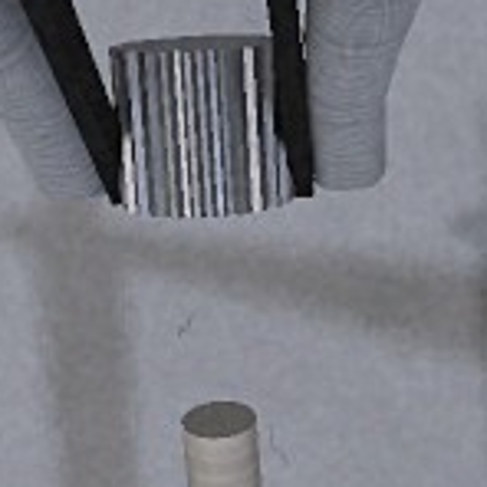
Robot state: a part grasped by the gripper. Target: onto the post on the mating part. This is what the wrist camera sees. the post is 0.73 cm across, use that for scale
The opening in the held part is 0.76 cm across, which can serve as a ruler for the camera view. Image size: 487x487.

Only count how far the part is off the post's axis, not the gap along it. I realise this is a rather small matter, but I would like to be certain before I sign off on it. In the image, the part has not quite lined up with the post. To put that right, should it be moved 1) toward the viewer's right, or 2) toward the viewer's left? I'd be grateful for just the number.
2

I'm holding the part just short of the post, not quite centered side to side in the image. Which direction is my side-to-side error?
Rightward.

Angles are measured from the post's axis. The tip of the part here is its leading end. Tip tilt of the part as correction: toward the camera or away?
As correction, the tip should be tilted 11° away from the camera.

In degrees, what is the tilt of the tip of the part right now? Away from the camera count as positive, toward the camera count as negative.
-11°

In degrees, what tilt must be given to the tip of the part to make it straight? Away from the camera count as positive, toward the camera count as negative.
+11°
